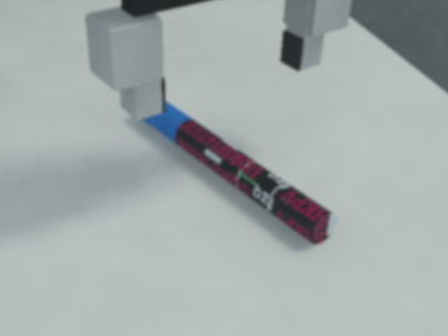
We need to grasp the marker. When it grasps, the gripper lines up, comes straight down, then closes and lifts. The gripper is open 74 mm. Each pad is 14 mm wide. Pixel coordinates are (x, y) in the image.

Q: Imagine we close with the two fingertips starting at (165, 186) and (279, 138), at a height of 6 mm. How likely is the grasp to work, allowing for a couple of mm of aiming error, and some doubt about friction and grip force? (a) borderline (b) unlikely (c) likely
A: c
